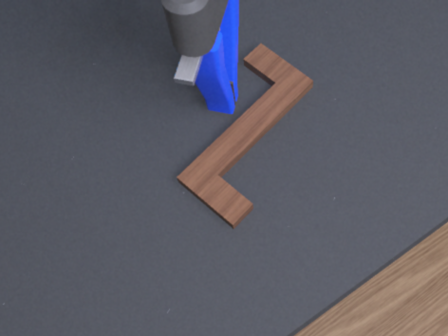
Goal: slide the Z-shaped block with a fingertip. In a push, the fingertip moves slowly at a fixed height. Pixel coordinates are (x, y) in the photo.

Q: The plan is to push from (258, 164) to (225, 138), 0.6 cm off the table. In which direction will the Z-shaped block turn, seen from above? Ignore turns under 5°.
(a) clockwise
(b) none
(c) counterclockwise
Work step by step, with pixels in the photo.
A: In the photo, it goes mostly left.
The center of mass is at (248, 129).
The push's line passes below the center of mass.
Pushing left, below the center of mass, turns it clockwise.
Answer: a
